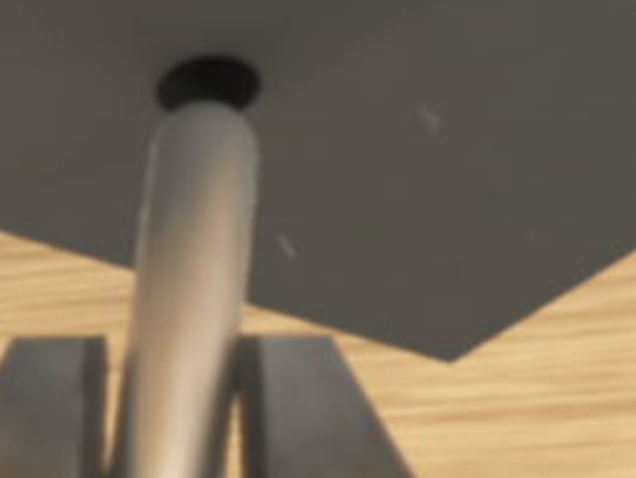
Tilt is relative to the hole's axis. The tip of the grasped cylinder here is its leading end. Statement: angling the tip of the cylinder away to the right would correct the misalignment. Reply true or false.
false
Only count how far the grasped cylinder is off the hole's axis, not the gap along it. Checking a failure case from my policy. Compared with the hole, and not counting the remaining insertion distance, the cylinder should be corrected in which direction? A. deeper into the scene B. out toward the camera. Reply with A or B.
B
